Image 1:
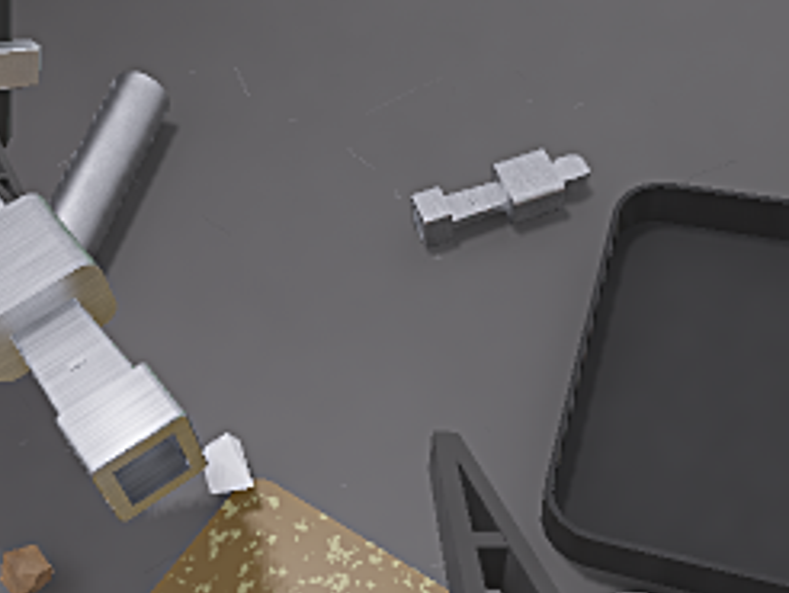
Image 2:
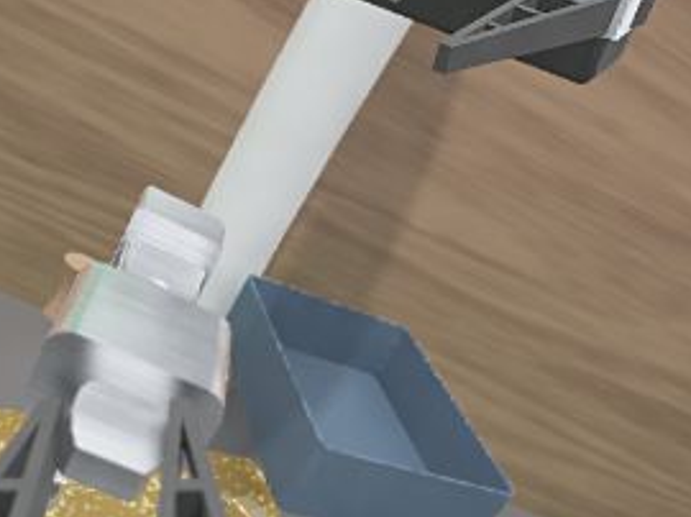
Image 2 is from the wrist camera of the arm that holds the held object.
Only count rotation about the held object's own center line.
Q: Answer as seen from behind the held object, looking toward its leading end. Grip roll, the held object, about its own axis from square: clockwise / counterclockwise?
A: clockwise
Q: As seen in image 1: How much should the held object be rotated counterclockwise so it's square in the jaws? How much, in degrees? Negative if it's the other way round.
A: -26
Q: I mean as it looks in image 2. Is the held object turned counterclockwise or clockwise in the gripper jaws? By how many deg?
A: clockwise, 26°
